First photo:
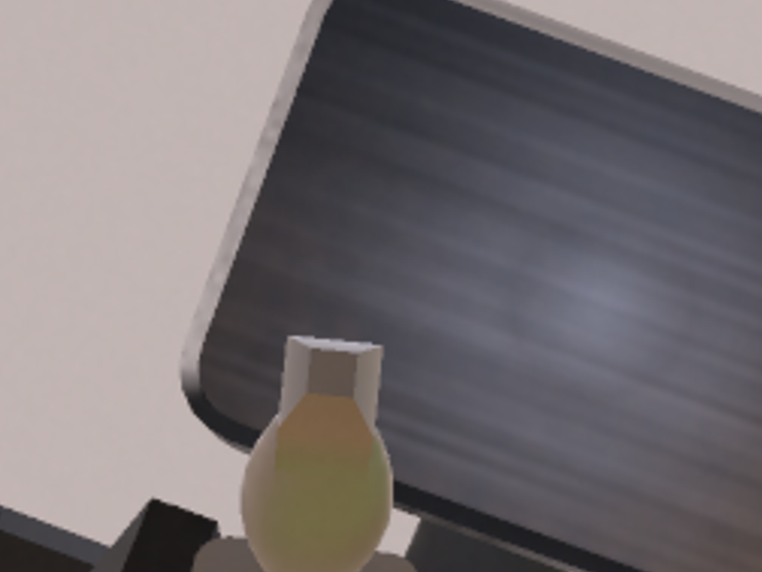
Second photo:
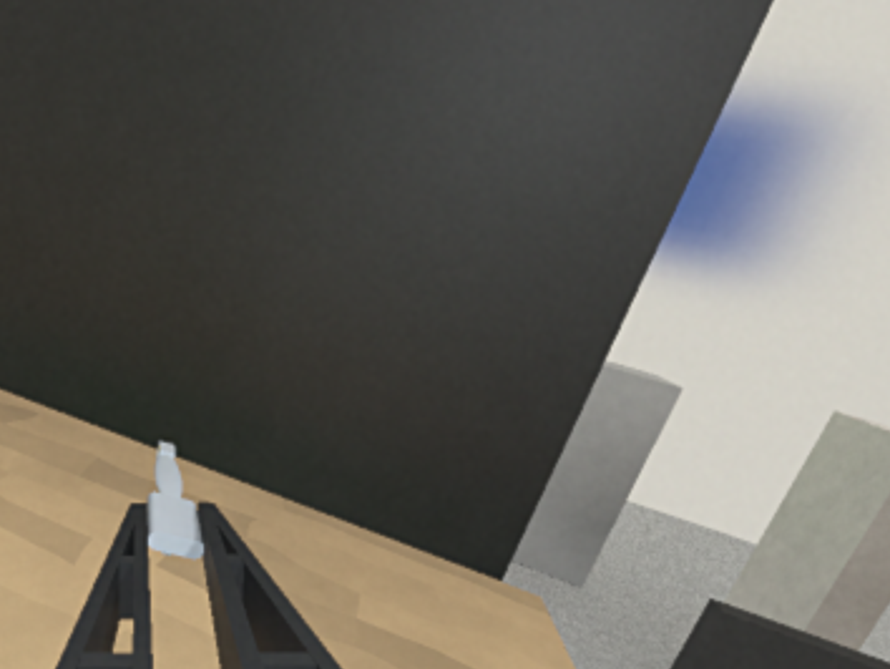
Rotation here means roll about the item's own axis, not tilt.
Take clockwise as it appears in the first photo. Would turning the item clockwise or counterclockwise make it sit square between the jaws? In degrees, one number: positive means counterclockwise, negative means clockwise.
-15
